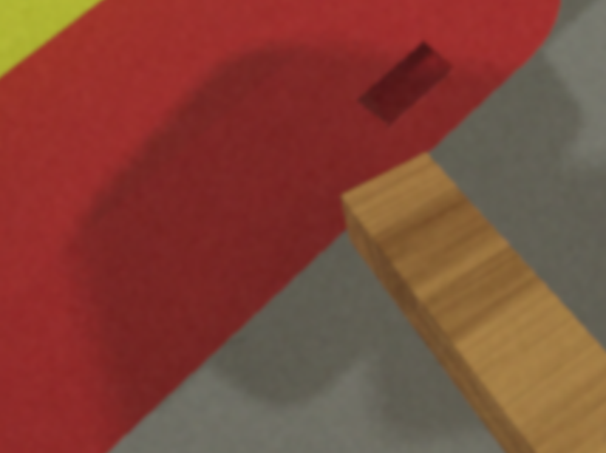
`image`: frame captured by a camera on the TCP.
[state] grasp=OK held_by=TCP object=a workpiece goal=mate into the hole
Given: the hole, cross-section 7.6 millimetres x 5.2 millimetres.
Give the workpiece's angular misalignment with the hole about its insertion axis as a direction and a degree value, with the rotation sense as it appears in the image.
clockwise 29 deg
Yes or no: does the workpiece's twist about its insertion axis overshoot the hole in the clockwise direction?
Yes
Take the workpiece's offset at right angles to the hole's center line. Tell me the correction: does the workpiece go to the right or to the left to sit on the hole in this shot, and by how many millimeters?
To the right, 6.2 millimeters
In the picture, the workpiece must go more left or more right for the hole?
More right
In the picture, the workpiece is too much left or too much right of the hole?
Too much left
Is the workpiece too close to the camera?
No.
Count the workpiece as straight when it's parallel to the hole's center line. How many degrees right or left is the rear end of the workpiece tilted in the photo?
5° right.
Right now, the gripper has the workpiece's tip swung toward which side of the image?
Left
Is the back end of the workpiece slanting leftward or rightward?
It slants rightward.
